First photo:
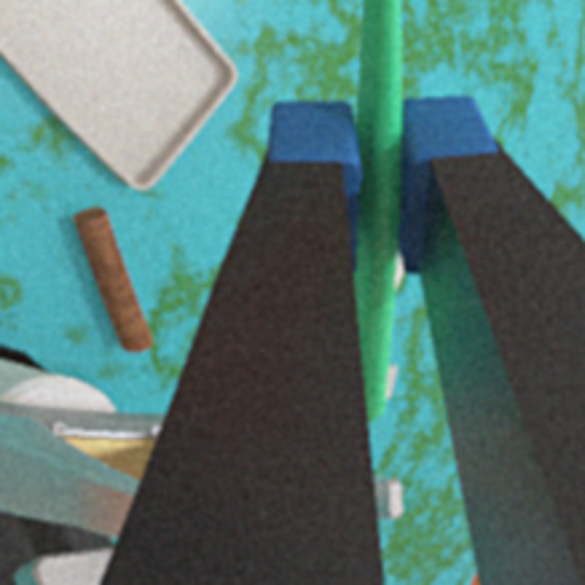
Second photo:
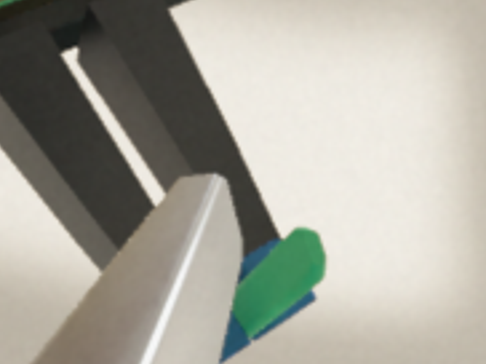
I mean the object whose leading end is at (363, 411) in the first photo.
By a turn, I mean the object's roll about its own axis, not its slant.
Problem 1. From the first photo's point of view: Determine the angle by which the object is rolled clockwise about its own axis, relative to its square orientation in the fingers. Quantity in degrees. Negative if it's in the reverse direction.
-17
